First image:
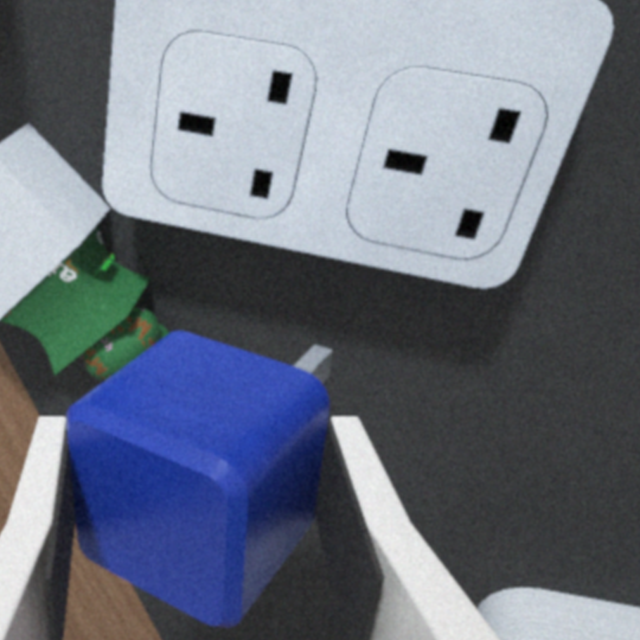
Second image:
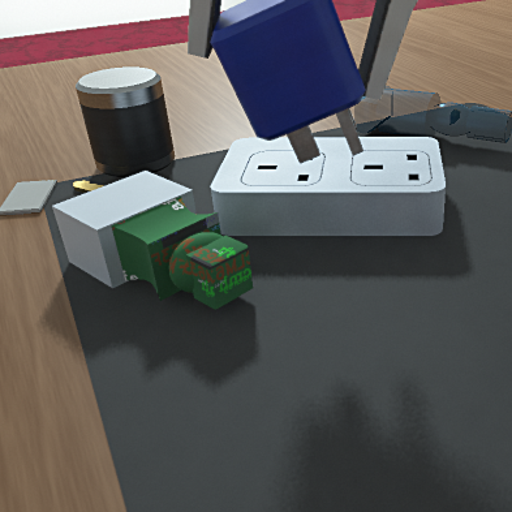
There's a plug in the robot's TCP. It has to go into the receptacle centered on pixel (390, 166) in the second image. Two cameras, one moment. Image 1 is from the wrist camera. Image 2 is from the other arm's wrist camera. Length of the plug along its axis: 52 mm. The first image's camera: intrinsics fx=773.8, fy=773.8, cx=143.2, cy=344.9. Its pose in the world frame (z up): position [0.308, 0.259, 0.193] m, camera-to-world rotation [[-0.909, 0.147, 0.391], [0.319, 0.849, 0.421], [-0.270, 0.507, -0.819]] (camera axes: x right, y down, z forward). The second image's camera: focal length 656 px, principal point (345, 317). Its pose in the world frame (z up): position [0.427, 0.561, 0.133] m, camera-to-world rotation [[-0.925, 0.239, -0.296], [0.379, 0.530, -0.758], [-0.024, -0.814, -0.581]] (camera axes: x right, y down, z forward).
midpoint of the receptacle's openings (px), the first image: (440, 168)
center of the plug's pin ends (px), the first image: (279, 388)
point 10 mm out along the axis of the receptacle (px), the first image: (442, 184)
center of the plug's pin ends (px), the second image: (329, 150)
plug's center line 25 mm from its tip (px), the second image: (301, 83)
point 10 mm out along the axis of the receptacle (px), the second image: (391, 144)
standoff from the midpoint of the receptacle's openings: 26.2 mm
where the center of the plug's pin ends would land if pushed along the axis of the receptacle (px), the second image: (332, 216)
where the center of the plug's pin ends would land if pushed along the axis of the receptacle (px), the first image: (292, 331)
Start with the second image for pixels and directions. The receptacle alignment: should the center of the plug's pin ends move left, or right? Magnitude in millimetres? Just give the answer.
23.8 mm right
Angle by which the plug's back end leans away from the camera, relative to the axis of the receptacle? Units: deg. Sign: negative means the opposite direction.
-1
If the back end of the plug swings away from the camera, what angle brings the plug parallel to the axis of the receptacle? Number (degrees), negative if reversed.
1
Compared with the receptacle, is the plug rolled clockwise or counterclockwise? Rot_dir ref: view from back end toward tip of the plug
counterclockwise
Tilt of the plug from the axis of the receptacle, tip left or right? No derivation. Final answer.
right
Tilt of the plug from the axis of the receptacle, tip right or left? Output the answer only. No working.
right
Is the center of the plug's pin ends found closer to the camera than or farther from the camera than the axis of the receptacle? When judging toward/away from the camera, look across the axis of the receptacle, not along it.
closer
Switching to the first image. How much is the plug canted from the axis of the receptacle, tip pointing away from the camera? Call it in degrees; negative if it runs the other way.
1
